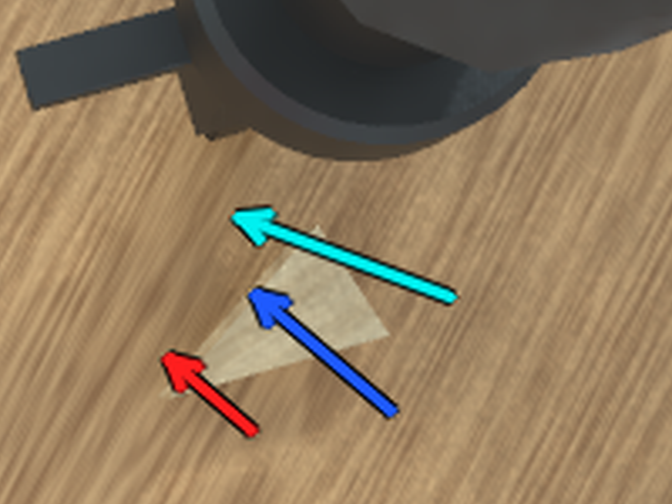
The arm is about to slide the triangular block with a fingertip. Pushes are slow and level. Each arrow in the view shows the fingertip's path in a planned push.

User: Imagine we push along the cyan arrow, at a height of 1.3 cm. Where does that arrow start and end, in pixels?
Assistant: From (450, 297) to (239, 217)

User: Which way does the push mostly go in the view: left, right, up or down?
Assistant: left

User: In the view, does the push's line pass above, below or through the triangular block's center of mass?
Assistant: Above it

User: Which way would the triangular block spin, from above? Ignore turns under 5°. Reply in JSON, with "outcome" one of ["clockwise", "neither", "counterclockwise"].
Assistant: {"outcome": "counterclockwise"}
